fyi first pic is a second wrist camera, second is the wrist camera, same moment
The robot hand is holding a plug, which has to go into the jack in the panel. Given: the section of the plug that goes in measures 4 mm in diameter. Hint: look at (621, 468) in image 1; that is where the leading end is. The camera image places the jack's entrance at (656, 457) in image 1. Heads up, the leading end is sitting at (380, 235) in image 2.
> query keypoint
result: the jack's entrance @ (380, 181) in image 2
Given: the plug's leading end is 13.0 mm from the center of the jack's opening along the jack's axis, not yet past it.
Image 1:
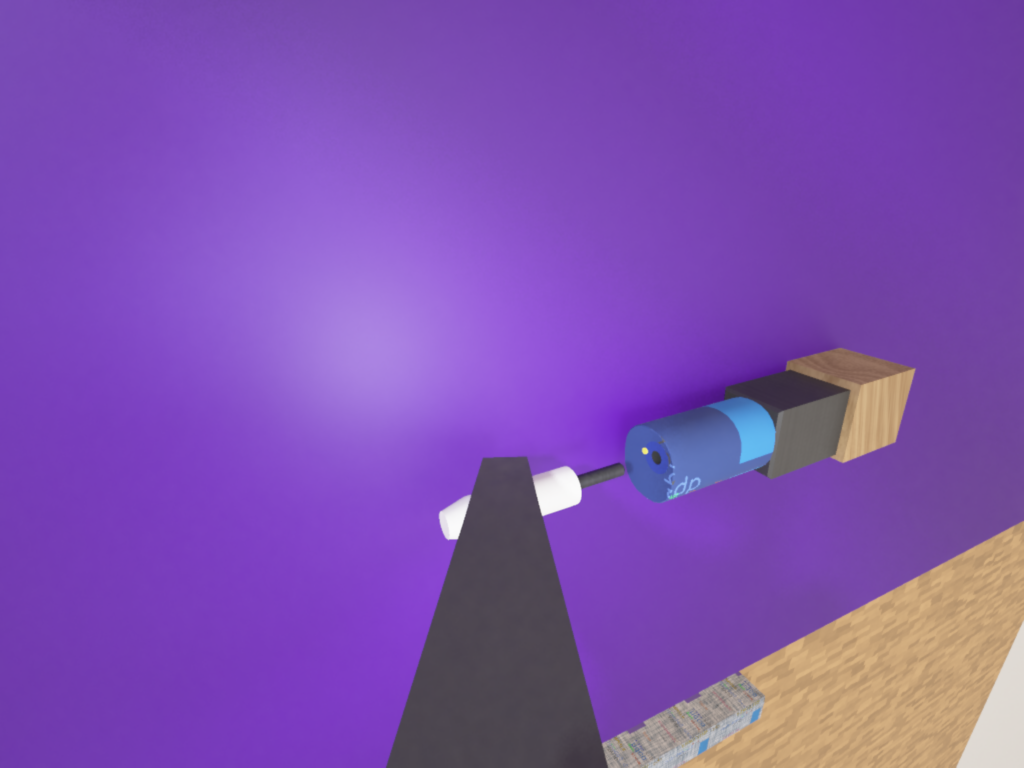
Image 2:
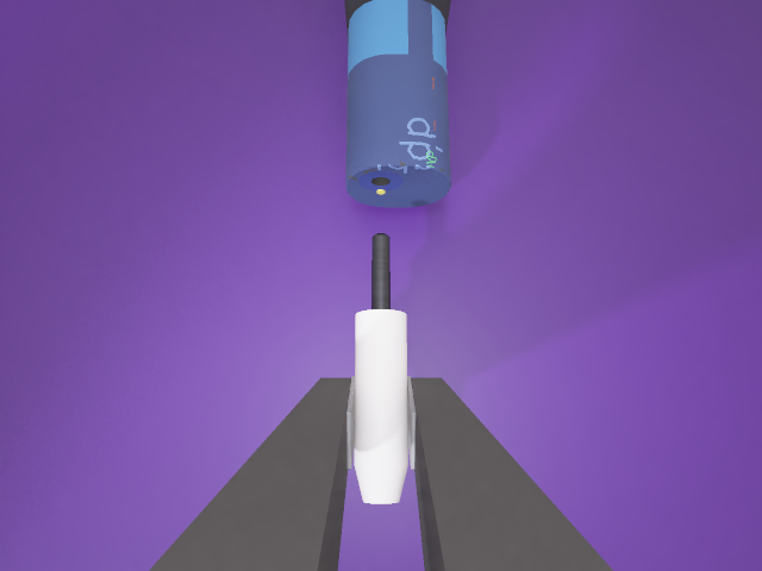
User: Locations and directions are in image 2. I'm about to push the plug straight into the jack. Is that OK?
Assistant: Yes. It's lined up and straight, so guide it straight in.
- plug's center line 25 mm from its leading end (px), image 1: (548, 492)
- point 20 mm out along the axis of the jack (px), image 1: (602, 474)
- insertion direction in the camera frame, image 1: [0.89, -0.19, 0.42]
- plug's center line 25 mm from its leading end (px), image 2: (381, 347)
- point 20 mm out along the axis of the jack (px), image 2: (380, 265)
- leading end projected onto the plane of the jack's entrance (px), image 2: (380, 181)
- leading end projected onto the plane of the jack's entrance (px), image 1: (656, 457)

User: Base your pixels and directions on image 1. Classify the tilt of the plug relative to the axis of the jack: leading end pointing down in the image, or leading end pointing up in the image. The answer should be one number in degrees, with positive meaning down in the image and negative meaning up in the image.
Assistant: 0
